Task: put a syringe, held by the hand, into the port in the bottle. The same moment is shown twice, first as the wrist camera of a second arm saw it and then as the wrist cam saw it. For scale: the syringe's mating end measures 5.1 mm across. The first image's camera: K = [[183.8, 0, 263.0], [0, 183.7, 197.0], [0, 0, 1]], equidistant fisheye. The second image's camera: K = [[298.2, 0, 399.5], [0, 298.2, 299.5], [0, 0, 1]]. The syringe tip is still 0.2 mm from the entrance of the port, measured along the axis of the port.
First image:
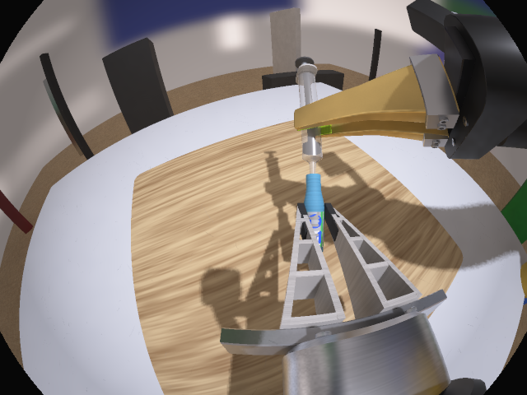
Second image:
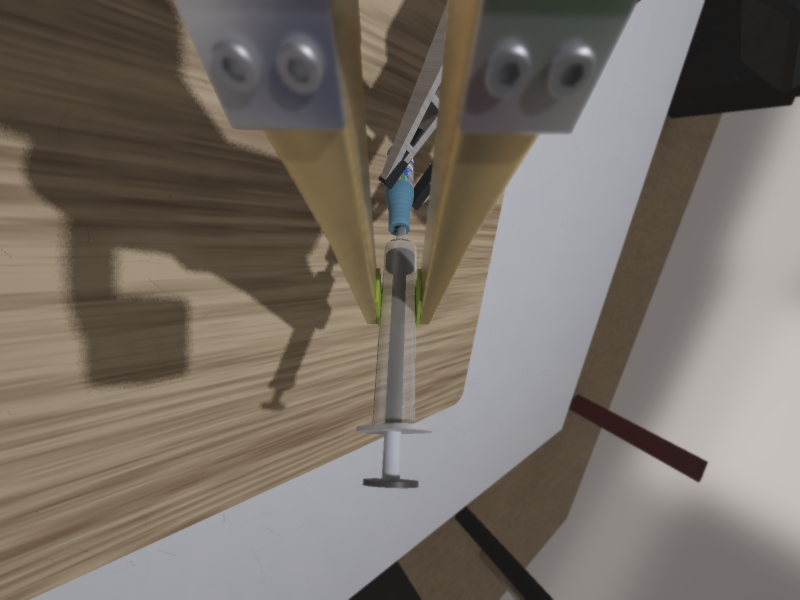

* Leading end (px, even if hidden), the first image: (312, 174)
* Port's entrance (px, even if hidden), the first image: (313, 174)
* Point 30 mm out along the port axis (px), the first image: (311, 133)
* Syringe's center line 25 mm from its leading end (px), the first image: (311, 139)
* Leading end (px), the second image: (401, 229)
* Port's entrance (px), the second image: (399, 229)
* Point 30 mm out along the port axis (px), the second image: (398, 284)
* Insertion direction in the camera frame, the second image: [0.01, -0.88, 0.47]
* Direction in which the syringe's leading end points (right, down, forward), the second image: [0.04, -0.88, 0.48]
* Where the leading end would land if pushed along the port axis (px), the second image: (401, 229)
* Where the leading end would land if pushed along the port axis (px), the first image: (312, 174)
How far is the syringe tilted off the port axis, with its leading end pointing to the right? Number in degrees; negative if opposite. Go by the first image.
-1
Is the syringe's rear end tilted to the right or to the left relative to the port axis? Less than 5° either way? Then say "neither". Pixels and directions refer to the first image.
neither
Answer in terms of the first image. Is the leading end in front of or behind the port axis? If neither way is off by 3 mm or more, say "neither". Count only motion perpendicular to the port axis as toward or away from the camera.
neither
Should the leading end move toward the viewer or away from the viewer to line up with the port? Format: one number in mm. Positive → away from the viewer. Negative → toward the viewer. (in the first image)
1.0
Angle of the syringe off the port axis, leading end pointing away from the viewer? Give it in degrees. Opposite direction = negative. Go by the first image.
-1
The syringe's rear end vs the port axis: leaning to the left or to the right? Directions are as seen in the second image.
Left
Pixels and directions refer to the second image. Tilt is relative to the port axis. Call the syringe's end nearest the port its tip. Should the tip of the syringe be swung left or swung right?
It should be swung left.
